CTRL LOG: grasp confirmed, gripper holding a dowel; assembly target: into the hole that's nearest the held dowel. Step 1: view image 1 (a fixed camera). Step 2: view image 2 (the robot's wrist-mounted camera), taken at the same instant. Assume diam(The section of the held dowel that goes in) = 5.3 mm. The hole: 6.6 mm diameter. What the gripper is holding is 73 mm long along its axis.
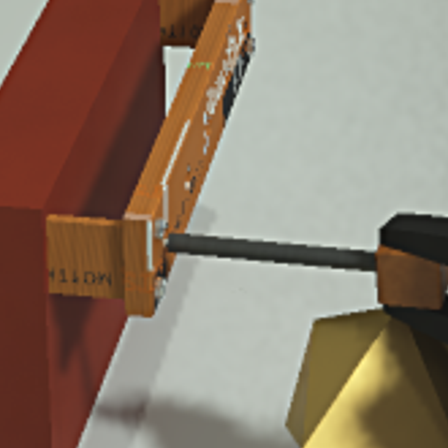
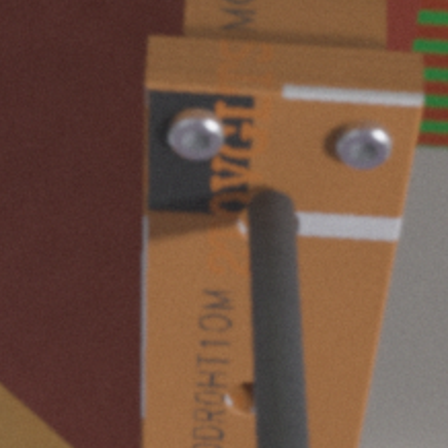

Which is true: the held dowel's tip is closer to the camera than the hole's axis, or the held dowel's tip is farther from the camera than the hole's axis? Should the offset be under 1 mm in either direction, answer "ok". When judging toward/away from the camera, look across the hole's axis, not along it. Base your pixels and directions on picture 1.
closer
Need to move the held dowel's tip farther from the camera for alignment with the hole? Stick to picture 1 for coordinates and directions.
yes
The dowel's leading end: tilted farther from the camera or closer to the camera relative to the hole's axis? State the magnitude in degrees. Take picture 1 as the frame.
farther, 6.5°
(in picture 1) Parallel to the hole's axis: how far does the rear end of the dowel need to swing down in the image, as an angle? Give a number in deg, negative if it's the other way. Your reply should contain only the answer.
-0.5
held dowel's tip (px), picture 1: (169, 242)
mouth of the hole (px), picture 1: (166, 234)
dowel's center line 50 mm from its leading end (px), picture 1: (357, 260)
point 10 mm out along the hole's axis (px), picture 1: (204, 237)
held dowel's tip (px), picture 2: (270, 209)
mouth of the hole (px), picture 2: (268, 224)
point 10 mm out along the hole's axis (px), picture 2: (266, 293)
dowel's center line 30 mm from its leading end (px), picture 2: (281, 412)
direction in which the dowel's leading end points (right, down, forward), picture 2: [-0.02, -0.81, 0.58]
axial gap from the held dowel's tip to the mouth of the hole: 1 mm
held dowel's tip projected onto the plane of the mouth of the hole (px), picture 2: (271, 199)
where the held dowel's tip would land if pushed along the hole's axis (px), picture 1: (163, 242)
